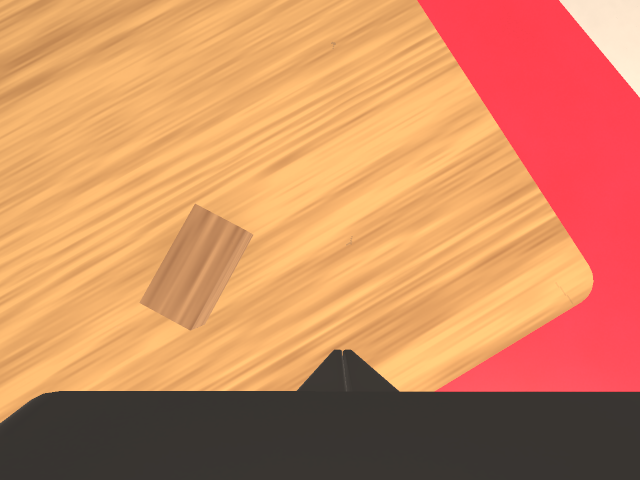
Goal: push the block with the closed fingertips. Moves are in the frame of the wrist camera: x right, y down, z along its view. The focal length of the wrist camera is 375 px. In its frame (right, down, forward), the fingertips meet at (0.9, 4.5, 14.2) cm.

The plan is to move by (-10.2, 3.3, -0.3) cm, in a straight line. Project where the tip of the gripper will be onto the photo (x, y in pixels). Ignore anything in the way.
(68, 448)

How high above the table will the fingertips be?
1.2 cm

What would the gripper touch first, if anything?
Nothing
